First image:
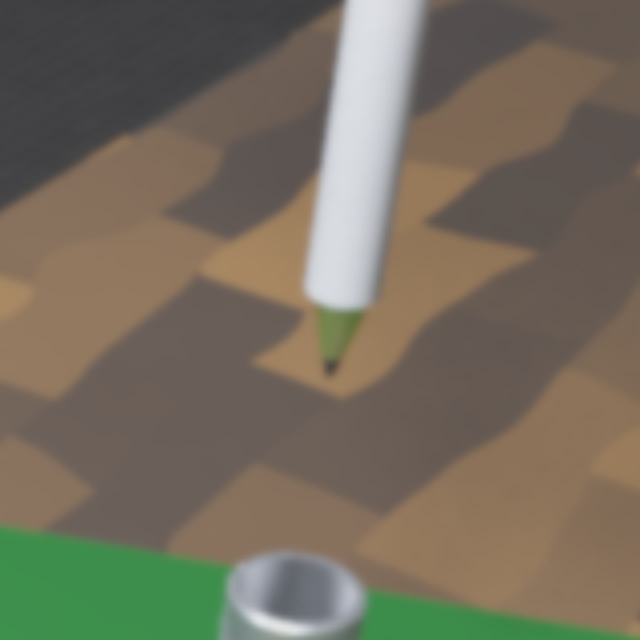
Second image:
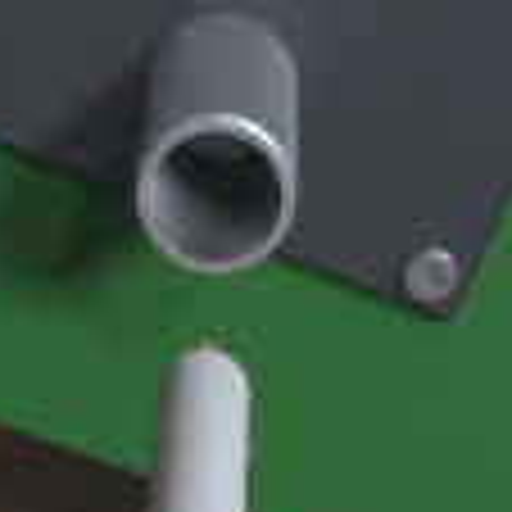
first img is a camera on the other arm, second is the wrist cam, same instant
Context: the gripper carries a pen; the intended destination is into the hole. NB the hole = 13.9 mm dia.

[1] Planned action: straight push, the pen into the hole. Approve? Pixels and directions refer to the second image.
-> Yes. It's lined up and straight, so guide it straight in.
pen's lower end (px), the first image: [329, 376]
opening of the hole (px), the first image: [297, 589]
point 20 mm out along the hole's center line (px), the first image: [320, 444]
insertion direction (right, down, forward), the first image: [-0.06, 0.76, 0.64]
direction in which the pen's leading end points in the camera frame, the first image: [-0.06, 0.76, 0.65]
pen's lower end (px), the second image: [206, 337]
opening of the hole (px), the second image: [215, 198]
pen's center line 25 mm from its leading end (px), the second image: [197, 473]
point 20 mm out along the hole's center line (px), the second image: [209, 287]
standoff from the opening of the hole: 28 mm
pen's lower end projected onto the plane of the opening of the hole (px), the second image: [215, 207]
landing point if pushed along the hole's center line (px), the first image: [295, 585]
